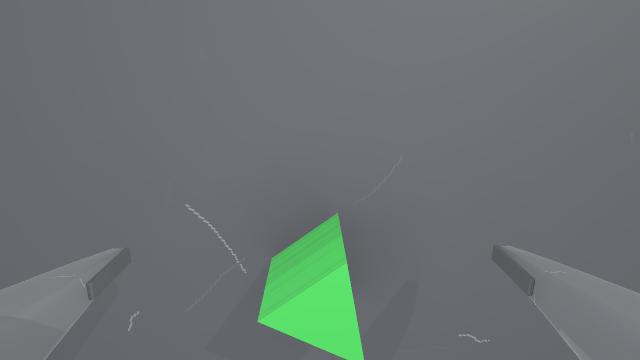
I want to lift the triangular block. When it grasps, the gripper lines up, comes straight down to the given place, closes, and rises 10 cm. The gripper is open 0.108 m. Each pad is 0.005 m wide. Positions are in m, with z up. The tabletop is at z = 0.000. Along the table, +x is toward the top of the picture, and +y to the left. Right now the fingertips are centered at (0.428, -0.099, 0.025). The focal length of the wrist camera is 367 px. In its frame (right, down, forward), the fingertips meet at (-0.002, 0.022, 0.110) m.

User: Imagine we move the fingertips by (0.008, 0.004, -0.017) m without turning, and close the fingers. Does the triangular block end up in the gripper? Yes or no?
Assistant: No
